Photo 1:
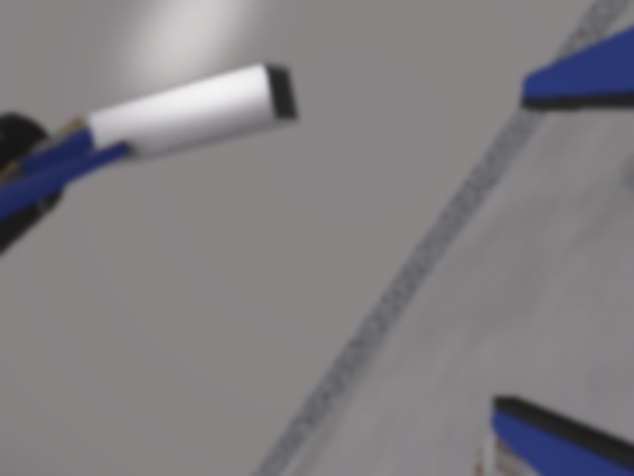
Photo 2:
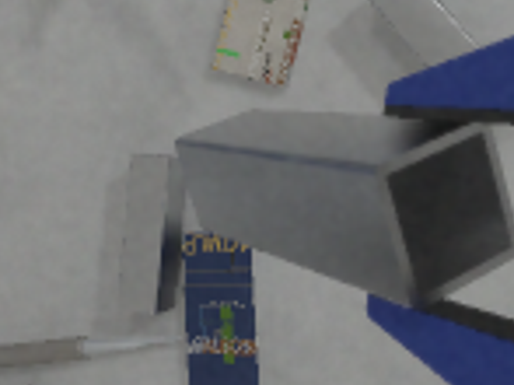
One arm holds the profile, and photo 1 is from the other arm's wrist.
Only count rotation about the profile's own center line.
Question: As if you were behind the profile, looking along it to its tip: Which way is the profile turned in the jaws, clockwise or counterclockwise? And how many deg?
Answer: 25 degrees counterclockwise

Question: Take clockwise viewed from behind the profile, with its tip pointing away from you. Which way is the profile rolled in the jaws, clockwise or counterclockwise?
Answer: counterclockwise

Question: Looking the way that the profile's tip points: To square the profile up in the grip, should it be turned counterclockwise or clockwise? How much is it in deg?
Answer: 25 degrees clockwise

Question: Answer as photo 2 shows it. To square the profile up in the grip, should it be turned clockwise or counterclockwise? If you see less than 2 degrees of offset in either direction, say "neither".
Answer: clockwise
